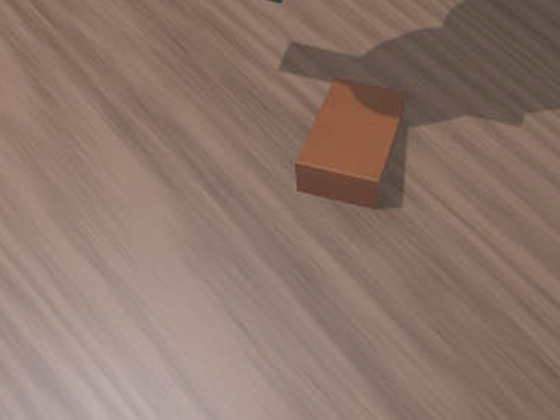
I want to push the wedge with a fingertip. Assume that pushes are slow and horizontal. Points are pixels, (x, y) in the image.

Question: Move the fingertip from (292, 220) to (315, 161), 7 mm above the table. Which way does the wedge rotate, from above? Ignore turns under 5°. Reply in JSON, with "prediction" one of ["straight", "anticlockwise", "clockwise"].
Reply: {"prediction": "clockwise"}
